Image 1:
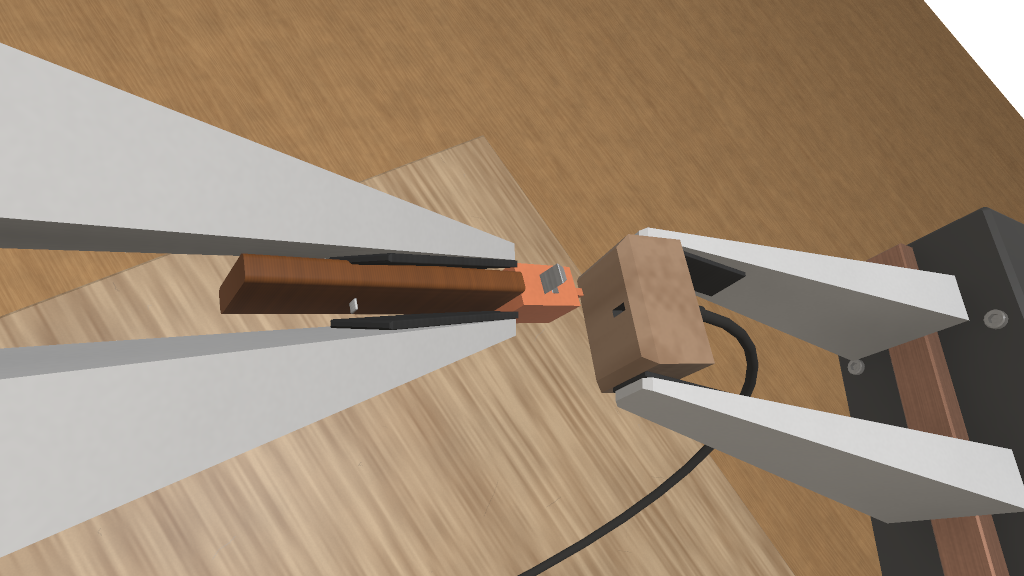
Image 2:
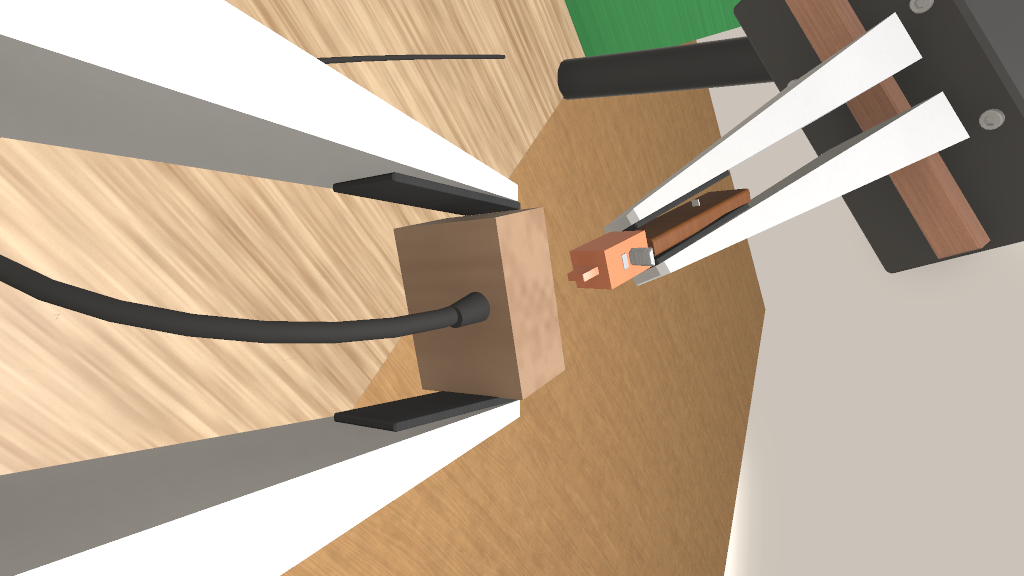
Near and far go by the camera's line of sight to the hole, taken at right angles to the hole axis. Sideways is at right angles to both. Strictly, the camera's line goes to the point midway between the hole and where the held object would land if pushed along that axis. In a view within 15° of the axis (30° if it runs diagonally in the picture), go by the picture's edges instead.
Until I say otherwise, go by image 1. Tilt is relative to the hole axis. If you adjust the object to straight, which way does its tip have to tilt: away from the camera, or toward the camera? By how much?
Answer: Toward the camera, 15.4 degrees
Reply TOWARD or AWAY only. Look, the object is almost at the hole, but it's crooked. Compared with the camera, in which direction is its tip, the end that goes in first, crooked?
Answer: AWAY
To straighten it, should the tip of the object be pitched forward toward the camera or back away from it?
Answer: The tip should be pitched forward toward the camera.
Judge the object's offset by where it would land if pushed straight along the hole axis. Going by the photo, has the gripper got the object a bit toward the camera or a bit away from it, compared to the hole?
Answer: A bit toward the camera, 2 mm.
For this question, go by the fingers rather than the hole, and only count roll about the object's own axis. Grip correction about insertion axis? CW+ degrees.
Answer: +22.4°
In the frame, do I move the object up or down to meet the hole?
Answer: down
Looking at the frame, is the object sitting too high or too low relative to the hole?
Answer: Too high
